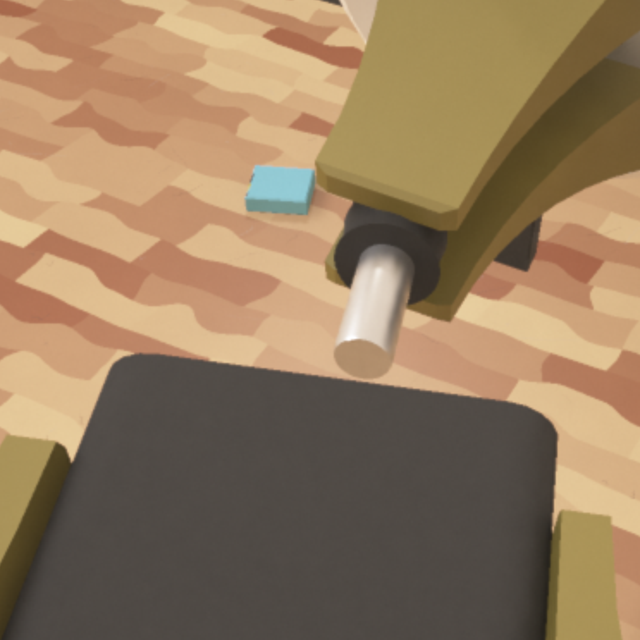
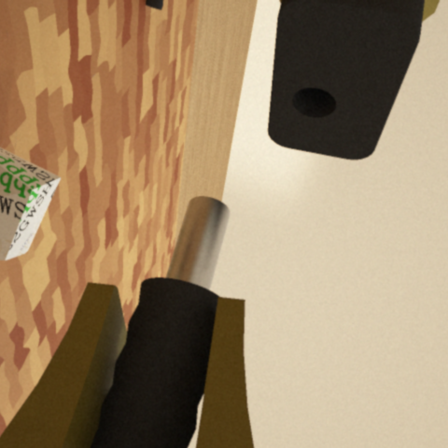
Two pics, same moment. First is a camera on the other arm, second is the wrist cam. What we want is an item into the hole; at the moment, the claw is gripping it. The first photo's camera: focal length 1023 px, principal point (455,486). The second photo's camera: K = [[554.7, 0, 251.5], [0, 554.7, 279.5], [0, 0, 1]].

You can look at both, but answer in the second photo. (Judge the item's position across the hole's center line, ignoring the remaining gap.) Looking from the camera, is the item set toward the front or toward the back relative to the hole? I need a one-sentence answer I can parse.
It is set toward the front.
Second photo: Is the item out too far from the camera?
No
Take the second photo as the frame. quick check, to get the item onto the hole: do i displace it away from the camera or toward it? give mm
away from the camera, 0.7 mm
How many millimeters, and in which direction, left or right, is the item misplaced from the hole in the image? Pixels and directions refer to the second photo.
12.6 mm, left
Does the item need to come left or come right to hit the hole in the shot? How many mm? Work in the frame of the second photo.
Right, 12.6 mm
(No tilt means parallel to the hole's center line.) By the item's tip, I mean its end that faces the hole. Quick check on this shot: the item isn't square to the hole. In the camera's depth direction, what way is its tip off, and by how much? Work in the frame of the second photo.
Away from the camera, 2°
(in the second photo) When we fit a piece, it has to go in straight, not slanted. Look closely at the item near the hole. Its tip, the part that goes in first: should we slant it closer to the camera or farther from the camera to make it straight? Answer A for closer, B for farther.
A
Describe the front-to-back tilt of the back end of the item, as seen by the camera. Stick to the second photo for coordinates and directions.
Leaning toward the camera
